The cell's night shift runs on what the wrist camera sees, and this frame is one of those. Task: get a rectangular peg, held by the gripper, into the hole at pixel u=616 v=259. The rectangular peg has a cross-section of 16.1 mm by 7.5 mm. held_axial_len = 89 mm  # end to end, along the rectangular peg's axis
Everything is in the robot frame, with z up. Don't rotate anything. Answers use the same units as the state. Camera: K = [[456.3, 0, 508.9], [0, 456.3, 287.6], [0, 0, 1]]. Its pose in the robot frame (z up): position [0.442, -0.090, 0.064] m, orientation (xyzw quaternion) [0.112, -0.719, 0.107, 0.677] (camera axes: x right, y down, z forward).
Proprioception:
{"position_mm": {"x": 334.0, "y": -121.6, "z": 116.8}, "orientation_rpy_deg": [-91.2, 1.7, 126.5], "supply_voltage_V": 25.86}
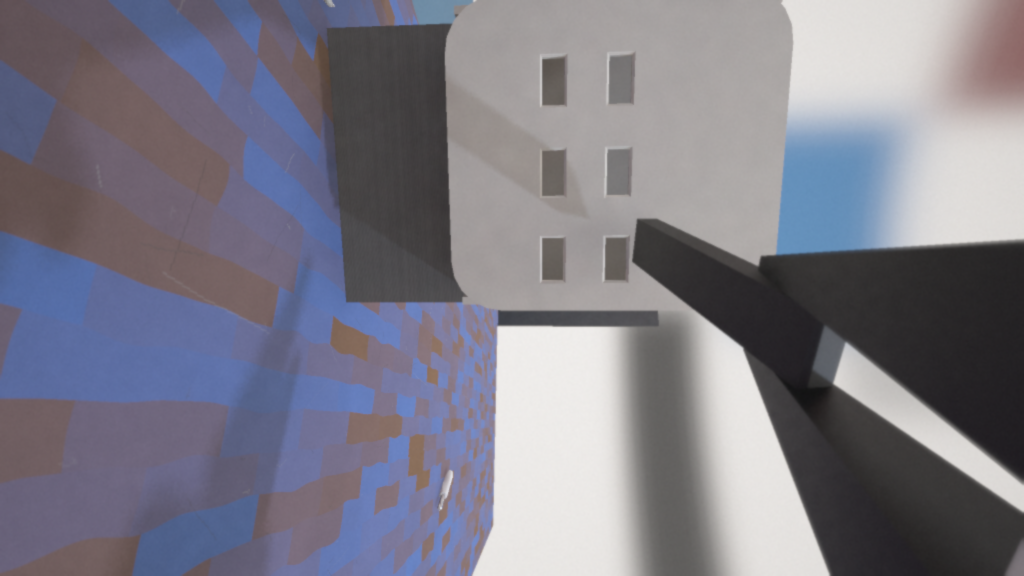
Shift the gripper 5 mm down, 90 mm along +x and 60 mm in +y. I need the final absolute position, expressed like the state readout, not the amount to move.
{"x": 424.0, "y": -61.6, "z": 111.8}
